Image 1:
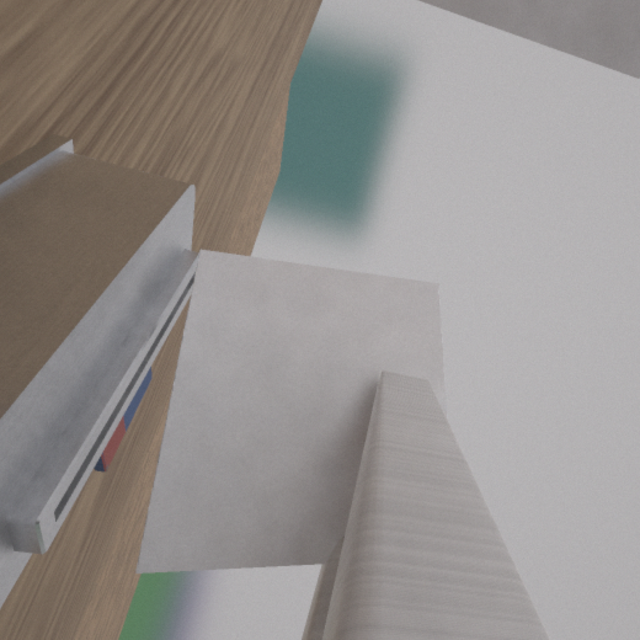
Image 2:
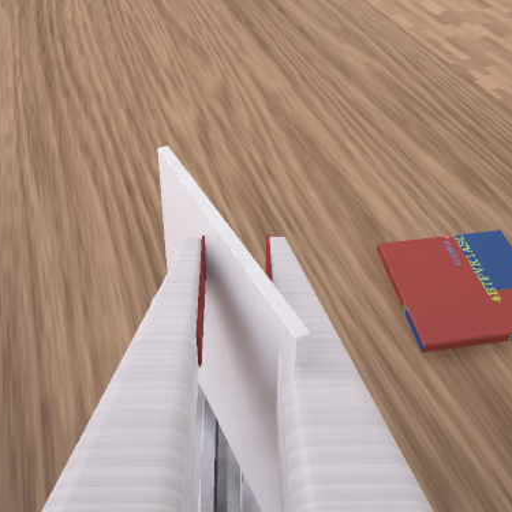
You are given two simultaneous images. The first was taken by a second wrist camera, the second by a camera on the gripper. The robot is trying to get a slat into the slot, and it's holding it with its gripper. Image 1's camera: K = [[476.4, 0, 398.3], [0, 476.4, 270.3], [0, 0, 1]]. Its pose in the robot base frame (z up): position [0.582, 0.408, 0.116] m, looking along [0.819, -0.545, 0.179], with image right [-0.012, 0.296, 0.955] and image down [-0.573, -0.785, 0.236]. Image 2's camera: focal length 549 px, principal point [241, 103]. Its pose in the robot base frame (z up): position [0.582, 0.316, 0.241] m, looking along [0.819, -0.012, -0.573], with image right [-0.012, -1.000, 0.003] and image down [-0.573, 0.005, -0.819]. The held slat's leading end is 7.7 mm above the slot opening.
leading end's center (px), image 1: [172, 388]
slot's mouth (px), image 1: [144, 363]
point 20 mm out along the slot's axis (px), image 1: [237, 381]
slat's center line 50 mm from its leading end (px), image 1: [396, 401]
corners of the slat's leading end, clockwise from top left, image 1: [199, 249], [200, 255], [137, 571], [135, 572]
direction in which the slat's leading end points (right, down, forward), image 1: [-0.94, -0.14, -0.31]
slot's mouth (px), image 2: [221, 413]
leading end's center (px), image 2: [221, 417]
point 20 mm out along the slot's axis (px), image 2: [220, 373]
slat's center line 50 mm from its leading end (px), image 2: [218, 267]
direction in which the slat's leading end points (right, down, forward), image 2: [0.00, 0.90, 0.44]
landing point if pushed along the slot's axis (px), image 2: [222, 431]
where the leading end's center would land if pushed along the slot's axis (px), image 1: [134, 381]

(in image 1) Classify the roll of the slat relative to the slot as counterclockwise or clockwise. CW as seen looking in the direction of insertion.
counterclockwise

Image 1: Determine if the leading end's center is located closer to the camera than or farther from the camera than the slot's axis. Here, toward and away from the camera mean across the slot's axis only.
closer

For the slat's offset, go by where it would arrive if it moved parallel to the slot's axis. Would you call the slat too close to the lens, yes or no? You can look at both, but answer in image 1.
Yes

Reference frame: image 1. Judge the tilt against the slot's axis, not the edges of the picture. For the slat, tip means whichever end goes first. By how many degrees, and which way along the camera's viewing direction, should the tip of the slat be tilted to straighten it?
6° away from the camera

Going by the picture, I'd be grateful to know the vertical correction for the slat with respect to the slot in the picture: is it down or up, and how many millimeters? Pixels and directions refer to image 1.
Up, 3.8 mm

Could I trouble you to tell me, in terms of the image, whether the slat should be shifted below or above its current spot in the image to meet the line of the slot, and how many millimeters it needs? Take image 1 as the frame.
Above, 3.8 mm

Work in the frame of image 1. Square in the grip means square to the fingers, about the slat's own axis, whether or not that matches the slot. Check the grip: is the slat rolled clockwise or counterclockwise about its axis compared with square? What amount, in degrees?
counterclockwise, 26°
